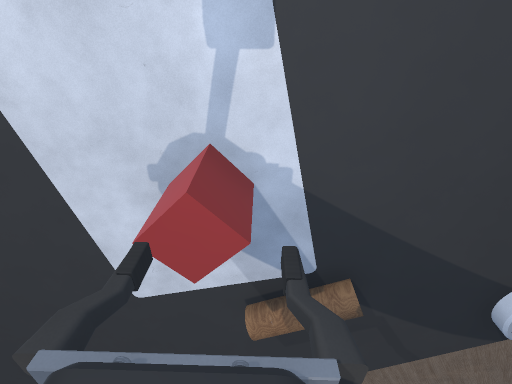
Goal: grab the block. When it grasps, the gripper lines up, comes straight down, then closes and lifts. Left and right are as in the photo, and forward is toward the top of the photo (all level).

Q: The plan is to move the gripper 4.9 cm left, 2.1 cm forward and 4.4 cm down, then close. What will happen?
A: A finger hits the block on the way in.

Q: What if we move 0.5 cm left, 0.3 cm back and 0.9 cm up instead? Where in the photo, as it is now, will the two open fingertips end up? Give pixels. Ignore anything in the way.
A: (137, 267) and (272, 271)

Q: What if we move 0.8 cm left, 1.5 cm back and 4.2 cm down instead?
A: (167, 223) and (265, 226)
